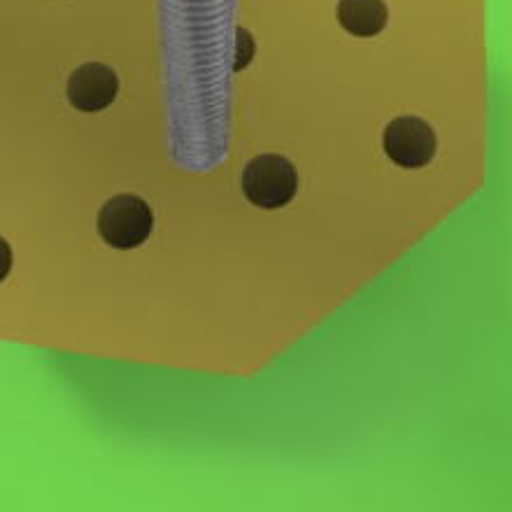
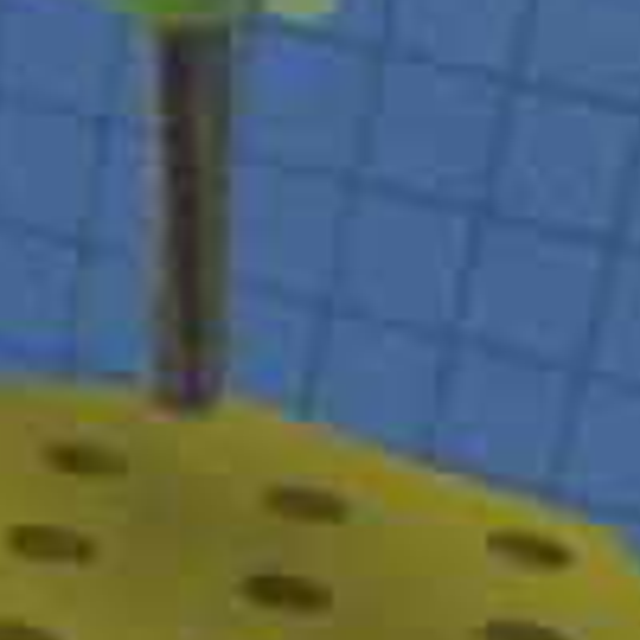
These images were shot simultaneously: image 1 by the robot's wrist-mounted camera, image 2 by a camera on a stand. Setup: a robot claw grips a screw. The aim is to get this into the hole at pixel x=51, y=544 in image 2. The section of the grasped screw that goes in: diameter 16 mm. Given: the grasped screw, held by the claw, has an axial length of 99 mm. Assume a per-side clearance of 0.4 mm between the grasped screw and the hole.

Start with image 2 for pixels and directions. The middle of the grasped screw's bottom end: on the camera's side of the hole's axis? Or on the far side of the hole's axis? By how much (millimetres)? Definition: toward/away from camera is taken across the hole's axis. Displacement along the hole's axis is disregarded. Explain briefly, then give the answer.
Image 2: tip at (185, 397), hole at (51, 544)
Image 1: tip at (198, 147), hole at (228, 48)
Let g be the gap along the axis, d the offset away from image 2's camera, and s the offset to the right in image 2
s ≈ 19.6 mm
In image 2 it looks 31.6 mm out along the axis: 0.92 g + 0.4 d - 0.01 s = 31.6
In image 1 it looks -25.5 mm out along the axis: 0.41 g - 0.88 d - 0.23 s = -25.5
Solving: g = 20.1 mm, d = 33.2 mm
Answer: 33.2 mm to the far side
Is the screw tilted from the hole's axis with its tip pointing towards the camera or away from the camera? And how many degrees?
13° away
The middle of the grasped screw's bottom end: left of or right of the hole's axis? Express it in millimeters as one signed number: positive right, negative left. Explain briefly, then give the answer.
Tip at (185, 397), hole at (51, 544)
Gap along the axis ≈ 20.3 mm
Pushed straight in, it lands at (167, 495)
Its miss has a component of 104.6 px right
Scale that way ≈ 5.32 px/mm
Offset = 104.6 / 5.32 = 19.7 mm
Answer: +19.7
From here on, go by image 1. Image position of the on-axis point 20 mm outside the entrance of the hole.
(225, 19)
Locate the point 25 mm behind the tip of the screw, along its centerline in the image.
(198, 92)
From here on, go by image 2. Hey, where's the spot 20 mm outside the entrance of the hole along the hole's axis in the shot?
(69, 443)
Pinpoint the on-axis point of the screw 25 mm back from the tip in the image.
(186, 282)
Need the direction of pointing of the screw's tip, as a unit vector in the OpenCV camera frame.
[0.06, 0.75, 0.66]
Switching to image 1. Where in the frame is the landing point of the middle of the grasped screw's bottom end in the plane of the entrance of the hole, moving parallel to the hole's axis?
(203, 167)
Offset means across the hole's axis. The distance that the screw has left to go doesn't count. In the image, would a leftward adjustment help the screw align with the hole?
No
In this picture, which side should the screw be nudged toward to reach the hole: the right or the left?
It should be nudged toward the right.
